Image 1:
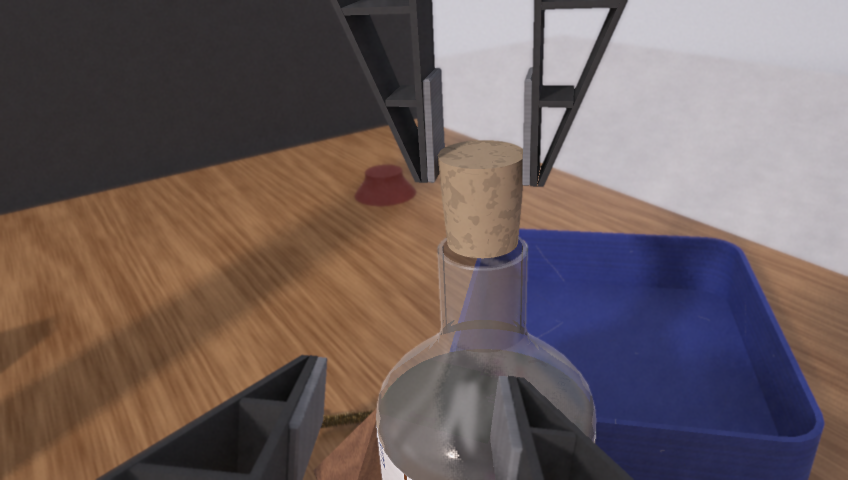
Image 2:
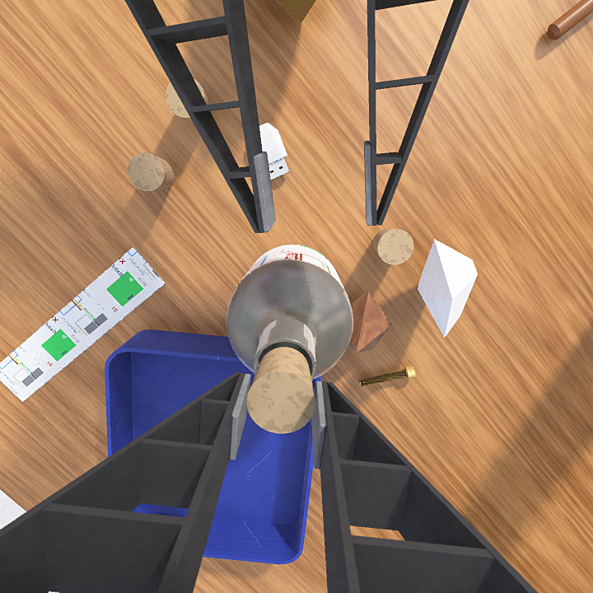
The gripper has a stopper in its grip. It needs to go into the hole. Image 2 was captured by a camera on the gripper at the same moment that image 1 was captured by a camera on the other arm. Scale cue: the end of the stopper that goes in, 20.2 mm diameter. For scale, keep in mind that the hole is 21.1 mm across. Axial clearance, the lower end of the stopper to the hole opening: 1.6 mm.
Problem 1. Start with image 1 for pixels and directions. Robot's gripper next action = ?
It's lined up and straight, so guide it straight in.
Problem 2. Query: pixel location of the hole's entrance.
(482, 247)
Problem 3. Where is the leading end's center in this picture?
(482, 241)
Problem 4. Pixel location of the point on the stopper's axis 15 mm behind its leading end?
(481, 188)
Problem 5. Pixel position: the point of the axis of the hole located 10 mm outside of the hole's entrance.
(481, 212)
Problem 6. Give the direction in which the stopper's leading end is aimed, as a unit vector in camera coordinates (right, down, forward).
[0.05, 0.89, 0.45]
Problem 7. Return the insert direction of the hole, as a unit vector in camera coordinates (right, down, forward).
[0.05, 0.90, 0.44]
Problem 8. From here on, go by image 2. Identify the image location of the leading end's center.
(284, 370)
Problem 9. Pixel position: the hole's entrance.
(284, 368)
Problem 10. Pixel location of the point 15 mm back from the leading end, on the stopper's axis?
(282, 389)
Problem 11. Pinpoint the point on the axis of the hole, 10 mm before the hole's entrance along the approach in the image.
(283, 380)
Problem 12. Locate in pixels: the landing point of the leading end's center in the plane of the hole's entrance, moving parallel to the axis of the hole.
(284, 368)
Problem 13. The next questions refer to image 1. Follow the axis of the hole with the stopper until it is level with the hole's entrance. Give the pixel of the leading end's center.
(482, 246)
